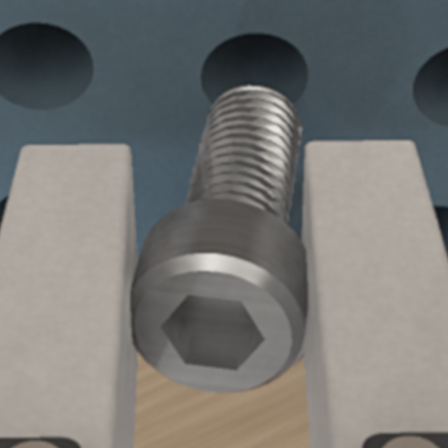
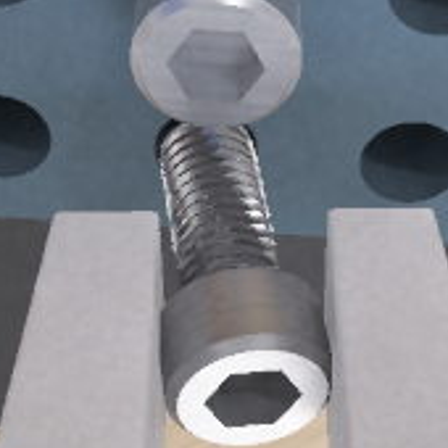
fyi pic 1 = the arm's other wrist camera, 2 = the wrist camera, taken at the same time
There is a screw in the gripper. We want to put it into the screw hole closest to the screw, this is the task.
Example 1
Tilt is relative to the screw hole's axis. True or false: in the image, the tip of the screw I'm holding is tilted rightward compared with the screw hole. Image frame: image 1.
True
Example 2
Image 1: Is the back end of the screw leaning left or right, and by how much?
Left, 8°
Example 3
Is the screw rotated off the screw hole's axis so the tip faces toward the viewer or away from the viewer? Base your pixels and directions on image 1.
away
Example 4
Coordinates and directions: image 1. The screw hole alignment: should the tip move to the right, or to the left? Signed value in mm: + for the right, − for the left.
0.3
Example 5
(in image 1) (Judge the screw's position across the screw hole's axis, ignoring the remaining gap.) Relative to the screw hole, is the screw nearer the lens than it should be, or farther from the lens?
Farther
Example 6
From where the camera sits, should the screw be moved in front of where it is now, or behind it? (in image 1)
in front
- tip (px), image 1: (254, 123)
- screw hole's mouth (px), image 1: (254, 76)
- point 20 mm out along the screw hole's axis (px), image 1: (263, 205)
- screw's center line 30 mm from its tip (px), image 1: (216, 313)
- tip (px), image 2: (205, 148)
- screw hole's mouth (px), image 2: (206, 150)
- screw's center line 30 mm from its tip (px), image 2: (248, 376)
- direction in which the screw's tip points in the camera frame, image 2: [-0.14, -0.68, 0.71]
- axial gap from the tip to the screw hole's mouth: 3.7 mm
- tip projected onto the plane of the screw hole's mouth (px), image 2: (206, 126)
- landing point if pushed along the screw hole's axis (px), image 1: (253, 101)
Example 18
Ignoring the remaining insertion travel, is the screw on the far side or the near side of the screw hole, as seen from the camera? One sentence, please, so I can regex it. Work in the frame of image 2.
It is on the near side.
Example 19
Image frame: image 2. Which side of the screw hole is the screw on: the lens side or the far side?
the lens side
